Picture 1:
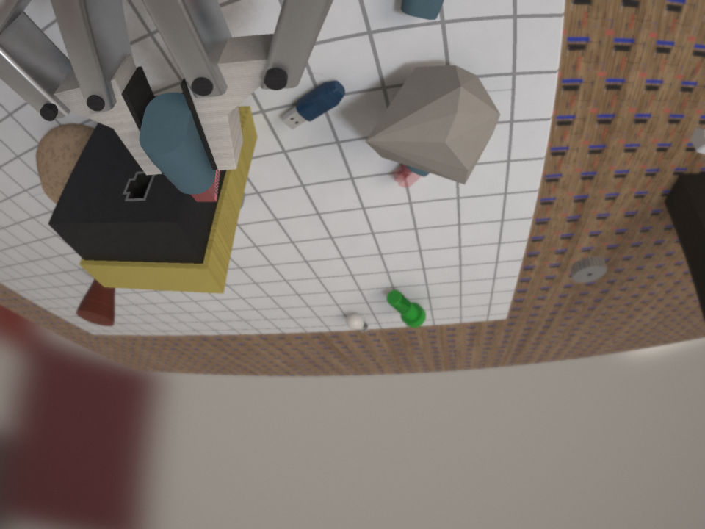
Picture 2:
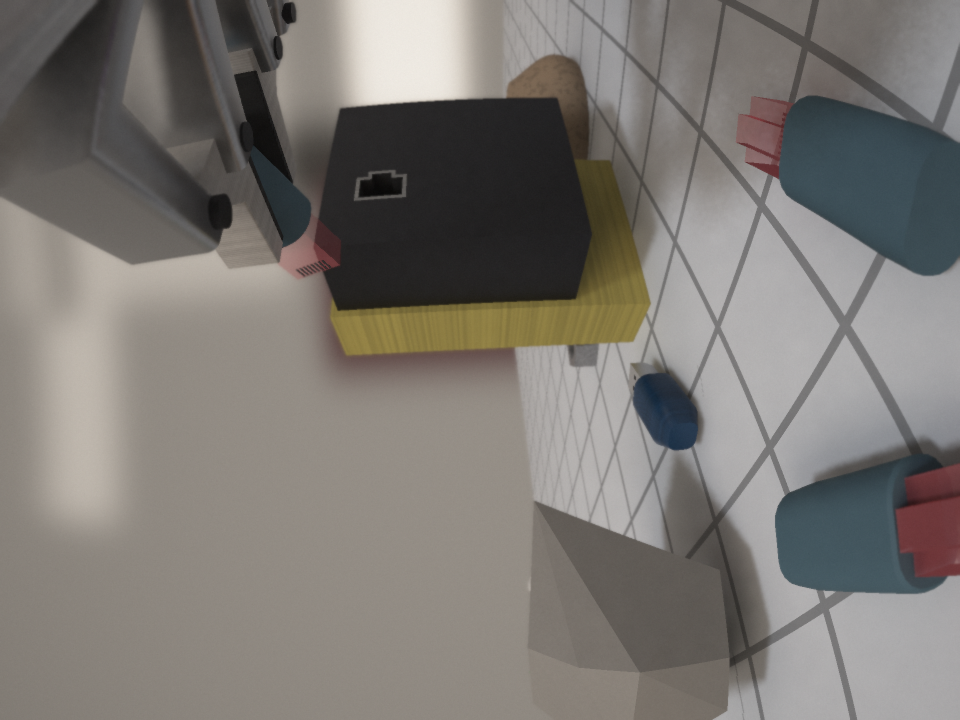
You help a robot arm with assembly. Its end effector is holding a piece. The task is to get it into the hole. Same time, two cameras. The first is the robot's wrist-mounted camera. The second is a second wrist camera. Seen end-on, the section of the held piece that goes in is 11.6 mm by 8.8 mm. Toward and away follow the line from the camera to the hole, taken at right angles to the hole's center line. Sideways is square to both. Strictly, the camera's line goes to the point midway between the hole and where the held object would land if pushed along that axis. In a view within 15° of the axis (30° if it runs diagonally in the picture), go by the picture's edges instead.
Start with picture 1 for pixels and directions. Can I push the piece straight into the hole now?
No. Swing the piece's tail end 7 degrees right and 20 degrees to the far side, pivoting on its tip. Move the piece 21 mm left and 30 mm to the far side. Then push it straight in.
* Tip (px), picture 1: (208, 184)
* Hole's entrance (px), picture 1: (140, 185)
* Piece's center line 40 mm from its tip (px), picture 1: (168, 127)
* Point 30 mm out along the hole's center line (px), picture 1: (107, 130)
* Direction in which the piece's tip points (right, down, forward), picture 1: [-0.10, 0.14, 0.99]
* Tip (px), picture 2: (319, 260)
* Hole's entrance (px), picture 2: (380, 187)
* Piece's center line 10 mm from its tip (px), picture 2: (294, 239)
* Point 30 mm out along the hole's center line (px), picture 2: (364, 100)
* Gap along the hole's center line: 12 mm
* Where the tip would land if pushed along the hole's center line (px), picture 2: (331, 290)
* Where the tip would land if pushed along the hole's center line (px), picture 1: (218, 206)

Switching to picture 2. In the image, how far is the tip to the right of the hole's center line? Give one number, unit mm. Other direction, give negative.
-20

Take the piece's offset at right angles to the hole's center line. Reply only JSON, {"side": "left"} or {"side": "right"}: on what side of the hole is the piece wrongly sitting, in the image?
{"side": "left"}
